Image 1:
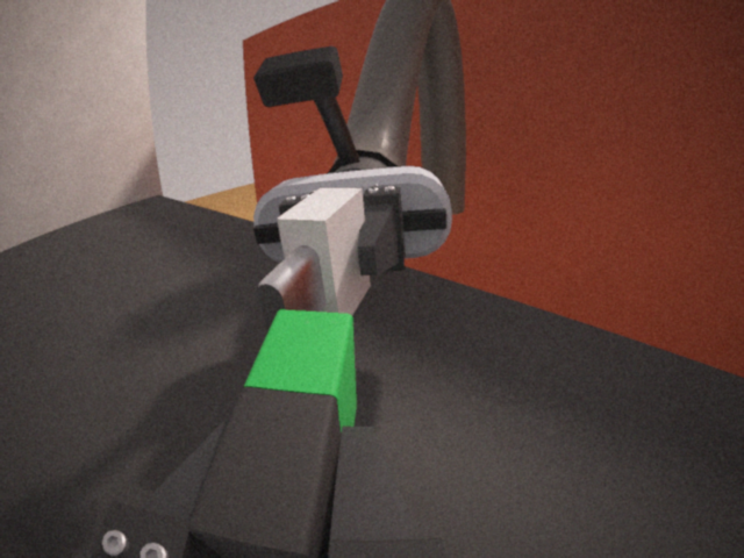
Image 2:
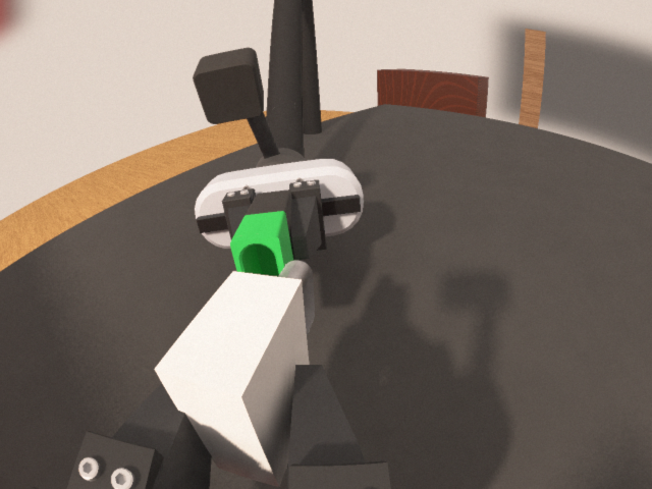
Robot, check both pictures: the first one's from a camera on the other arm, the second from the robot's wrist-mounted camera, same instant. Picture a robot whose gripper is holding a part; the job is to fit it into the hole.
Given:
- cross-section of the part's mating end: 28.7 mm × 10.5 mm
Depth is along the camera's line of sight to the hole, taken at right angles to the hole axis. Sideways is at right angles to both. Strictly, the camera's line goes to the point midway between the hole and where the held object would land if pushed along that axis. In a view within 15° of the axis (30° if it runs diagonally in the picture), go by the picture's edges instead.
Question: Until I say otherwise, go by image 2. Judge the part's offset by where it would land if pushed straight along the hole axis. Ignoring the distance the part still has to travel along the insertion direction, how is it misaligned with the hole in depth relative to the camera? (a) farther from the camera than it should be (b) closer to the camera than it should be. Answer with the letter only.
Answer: b
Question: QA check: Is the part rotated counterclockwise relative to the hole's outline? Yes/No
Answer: No
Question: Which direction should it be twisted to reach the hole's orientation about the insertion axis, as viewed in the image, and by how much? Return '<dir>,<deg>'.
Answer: counterclockwise,4.2
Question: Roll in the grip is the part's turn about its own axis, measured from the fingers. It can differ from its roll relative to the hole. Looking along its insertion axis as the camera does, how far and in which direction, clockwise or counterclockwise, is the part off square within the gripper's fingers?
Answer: It's 2.4° counterclockwise off square in the fingers.
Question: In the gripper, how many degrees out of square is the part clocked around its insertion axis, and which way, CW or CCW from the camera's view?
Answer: 2.4° CCW
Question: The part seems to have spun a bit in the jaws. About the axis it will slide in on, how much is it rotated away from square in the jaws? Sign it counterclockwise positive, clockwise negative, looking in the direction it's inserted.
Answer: 2.4°
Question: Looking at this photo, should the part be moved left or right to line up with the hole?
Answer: It should be moved left.
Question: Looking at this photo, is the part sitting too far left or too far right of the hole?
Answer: It's sitting too far right.
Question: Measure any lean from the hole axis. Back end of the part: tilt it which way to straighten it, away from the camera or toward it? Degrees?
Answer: Toward the camera, 3.9°
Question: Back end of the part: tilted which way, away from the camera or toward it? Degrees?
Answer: Away from the camera, 3.9°
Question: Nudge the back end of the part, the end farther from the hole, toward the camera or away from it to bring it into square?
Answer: Toward the camera
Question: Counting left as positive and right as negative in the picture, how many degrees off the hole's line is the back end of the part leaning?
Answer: 13.5°
